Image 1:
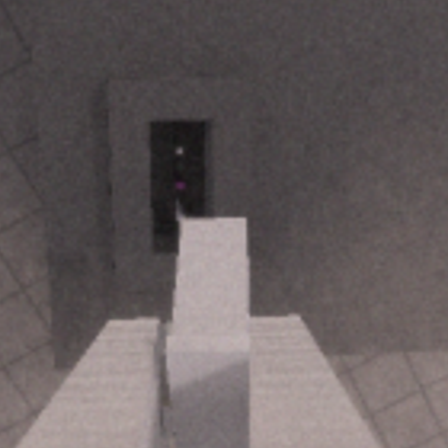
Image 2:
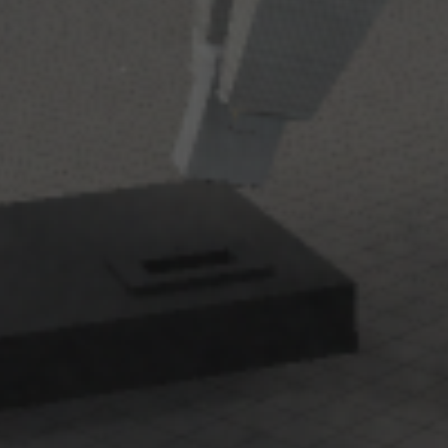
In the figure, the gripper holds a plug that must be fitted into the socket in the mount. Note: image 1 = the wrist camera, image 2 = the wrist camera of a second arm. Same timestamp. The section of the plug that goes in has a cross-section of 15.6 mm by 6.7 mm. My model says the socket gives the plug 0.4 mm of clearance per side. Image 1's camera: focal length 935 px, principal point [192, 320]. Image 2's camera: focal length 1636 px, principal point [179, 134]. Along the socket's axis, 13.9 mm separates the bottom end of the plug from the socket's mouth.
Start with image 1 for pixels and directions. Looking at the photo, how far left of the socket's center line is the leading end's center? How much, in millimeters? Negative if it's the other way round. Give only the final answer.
-0.4

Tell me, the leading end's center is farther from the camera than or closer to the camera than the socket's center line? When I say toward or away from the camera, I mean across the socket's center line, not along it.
farther

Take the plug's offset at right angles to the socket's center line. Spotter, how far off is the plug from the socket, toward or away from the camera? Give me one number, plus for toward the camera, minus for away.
-7.1 mm

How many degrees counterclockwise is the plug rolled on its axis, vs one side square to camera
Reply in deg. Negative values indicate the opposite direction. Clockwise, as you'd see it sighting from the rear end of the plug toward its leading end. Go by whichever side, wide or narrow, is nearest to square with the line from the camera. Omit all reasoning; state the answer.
+4.1

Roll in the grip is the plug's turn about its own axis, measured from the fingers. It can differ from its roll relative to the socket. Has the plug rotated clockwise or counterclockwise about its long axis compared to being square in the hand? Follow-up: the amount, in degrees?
0.0 degrees

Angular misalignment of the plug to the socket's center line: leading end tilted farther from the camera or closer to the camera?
closer

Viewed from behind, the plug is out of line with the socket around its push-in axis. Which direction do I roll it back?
Clockwise

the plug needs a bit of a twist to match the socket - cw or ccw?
cw
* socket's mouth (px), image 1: [181, 188]
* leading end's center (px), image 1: [217, 277]
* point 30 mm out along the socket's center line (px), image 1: [209, 268]
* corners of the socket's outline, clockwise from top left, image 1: [148, 120], [212, 119], [212, 251], [152, 254]
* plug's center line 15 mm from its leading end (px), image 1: [213, 368]
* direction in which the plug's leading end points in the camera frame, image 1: [0.04, -0.63, 0.78]
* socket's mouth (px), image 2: [189, 261]
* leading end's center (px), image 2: [217, 176]
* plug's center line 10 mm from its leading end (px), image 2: [233, 123]
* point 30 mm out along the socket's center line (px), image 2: [181, 93]
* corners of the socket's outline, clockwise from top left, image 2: [138, 261], [227, 249], [241, 261], [150, 274]
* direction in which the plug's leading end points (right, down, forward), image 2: [-0.27, 0.92, 0.28]
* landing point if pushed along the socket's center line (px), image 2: [220, 252]
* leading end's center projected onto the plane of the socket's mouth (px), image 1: [203, 240]
